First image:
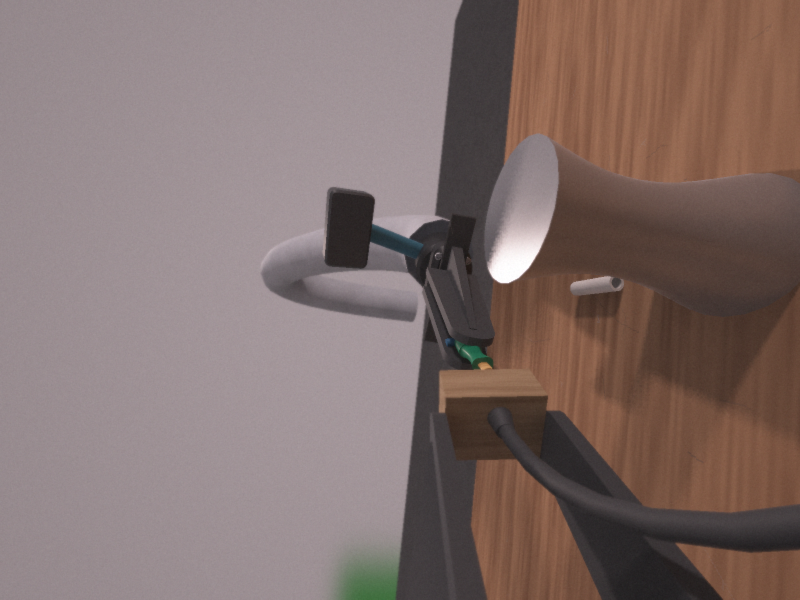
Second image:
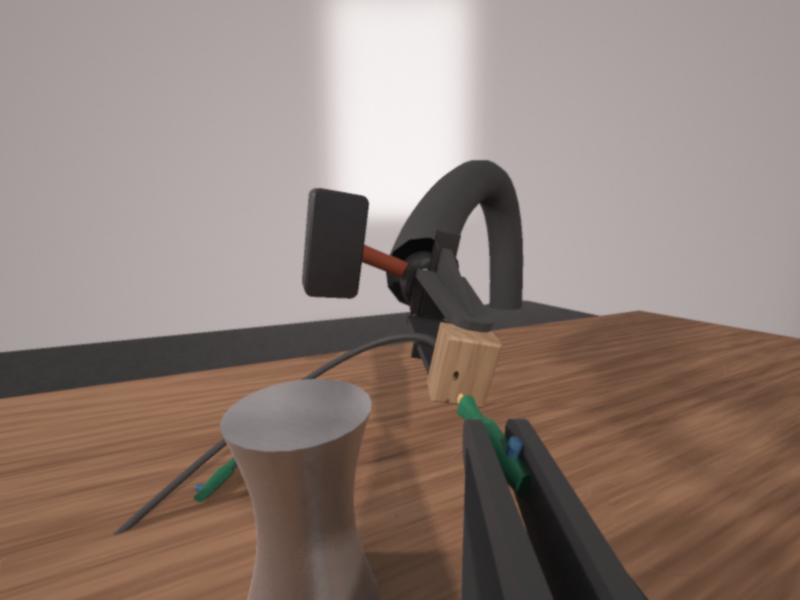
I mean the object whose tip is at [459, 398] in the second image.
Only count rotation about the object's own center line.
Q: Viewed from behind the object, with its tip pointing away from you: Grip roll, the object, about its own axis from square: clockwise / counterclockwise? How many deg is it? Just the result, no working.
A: clockwise, 15°
